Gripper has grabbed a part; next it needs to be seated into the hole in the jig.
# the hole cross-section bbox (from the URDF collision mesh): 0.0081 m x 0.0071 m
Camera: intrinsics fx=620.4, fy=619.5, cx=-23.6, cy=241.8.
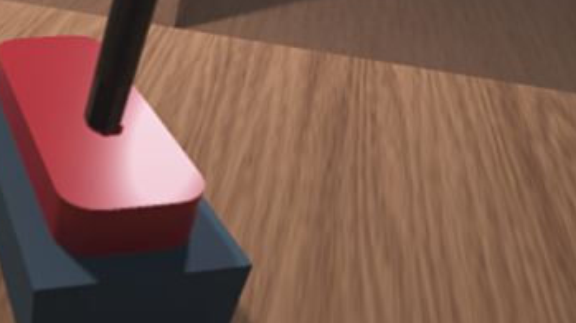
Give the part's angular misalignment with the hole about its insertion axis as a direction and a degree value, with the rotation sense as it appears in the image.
anticlockwise 24 deg

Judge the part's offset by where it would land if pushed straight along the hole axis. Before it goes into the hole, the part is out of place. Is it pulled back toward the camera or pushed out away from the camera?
Pulled back

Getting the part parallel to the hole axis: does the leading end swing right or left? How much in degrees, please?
Right, 6°

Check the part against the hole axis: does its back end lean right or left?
Right
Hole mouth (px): [107, 127]
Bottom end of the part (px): [100, 124]
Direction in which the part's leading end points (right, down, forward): [-0.11, 0.76, 0.64]
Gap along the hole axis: 17 mm
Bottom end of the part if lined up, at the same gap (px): [117, 63]
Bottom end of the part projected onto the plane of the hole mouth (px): [90, 194]
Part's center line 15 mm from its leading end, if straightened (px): [111, 49]
